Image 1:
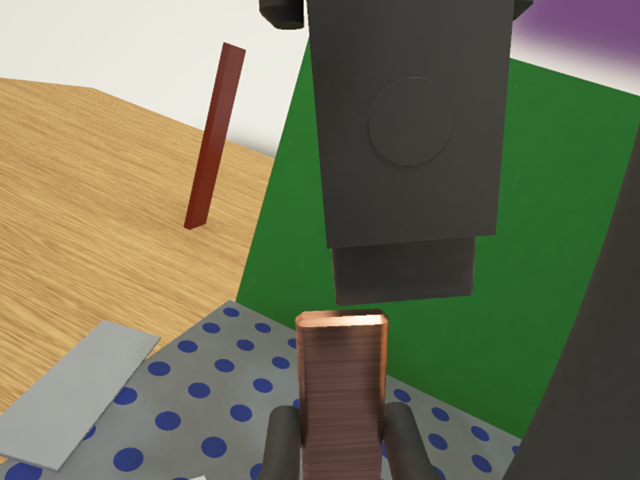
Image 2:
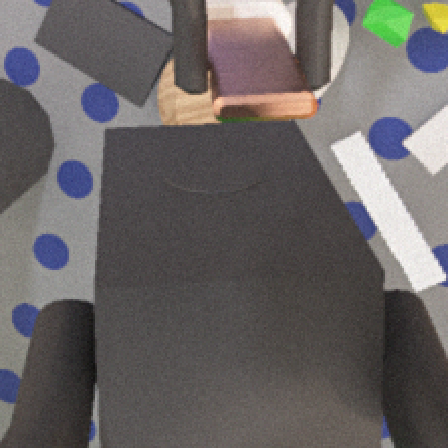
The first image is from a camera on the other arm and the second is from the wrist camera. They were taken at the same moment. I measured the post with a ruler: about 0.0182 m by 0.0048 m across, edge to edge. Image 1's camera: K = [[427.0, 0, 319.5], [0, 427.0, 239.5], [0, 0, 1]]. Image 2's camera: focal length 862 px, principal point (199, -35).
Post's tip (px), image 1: (342, 313)
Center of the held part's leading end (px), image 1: (398, 284)
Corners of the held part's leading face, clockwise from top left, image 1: (333, 275), (453, 265), (474, 296), (336, 307)
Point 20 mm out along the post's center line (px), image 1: (342, 215)
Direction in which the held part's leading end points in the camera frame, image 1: [0.08, 0.92, 0.38]
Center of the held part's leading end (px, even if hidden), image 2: (193, 164)
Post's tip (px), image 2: (265, 109)
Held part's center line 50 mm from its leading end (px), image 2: (228, 325)
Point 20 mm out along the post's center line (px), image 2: (278, 151)
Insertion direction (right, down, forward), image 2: [-0.02, -0.15, 0.99]
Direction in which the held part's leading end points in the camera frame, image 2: [-0.09, -0.15, 0.99]
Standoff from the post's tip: 1 mm
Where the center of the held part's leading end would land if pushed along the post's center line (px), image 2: (193, 161)
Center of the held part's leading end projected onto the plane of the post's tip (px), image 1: (398, 289)

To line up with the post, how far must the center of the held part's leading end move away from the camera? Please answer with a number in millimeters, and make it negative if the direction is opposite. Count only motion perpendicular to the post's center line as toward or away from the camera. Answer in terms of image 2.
-7

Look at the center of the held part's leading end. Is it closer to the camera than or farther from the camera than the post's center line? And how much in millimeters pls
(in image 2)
Farther, 7 mm

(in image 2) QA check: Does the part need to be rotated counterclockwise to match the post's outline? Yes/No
Yes

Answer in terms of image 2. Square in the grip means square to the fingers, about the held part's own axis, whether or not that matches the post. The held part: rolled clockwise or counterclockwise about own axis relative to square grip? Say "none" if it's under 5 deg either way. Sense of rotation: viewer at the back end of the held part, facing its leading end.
none

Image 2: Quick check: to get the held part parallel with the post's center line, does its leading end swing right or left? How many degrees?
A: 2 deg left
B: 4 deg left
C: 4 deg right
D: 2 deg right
C

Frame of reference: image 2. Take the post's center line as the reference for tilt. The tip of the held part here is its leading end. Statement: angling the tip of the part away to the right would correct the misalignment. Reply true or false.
true

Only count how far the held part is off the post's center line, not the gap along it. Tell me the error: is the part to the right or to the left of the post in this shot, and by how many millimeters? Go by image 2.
To the left, 14 millimeters

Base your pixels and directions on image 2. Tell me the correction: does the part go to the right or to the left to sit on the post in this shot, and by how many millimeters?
To the right, 14 millimeters
